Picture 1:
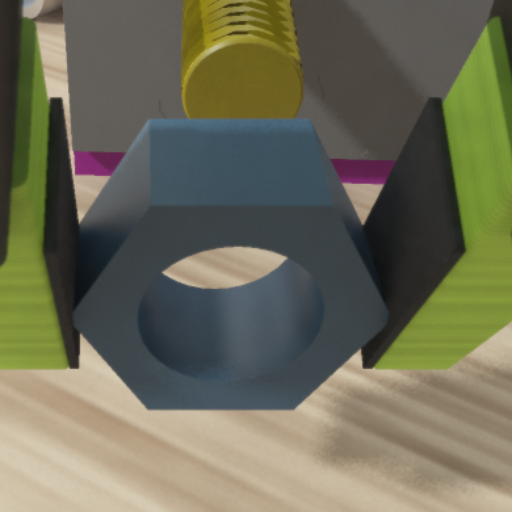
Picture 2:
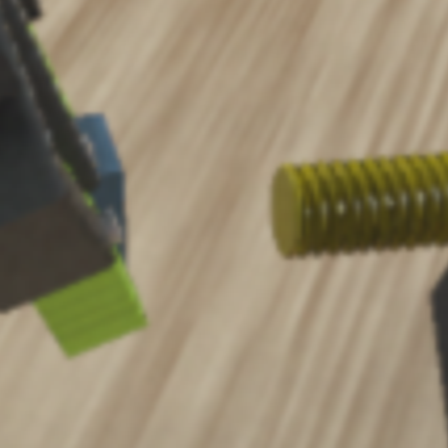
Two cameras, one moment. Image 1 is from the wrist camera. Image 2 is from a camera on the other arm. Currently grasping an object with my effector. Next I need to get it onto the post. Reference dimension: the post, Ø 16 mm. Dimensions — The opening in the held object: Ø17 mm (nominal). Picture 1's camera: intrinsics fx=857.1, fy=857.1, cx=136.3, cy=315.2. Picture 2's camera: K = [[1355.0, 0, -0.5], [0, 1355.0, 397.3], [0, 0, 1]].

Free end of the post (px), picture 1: (242, 96)
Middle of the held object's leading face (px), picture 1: (219, 227)
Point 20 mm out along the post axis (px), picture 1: (249, 192)
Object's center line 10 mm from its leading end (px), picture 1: (227, 292)
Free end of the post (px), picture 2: (282, 212)
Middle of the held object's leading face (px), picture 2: (108, 206)
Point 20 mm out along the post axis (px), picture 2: (158, 221)
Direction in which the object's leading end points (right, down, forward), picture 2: [0.99, -0.11, 0.12]
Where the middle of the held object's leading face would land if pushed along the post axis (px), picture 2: (277, 193)
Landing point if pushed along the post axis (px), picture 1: (216, 87)
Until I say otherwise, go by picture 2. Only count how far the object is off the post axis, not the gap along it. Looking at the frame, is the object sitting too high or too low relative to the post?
Too high
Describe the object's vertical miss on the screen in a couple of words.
Too far up
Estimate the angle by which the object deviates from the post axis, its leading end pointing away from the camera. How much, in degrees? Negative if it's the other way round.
3.1
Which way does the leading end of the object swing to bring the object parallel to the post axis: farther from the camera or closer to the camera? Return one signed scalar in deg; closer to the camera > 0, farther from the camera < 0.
3.1
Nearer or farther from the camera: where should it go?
nearer
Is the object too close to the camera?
No.
